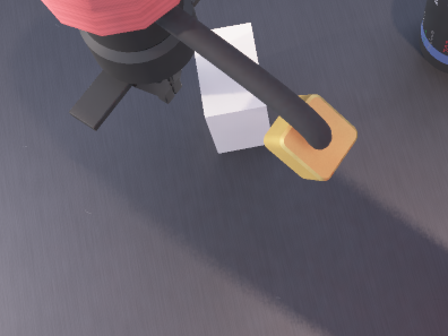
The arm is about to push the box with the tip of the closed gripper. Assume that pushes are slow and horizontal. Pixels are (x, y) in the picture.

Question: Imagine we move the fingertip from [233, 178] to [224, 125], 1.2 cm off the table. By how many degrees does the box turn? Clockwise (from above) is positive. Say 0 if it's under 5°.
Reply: 6
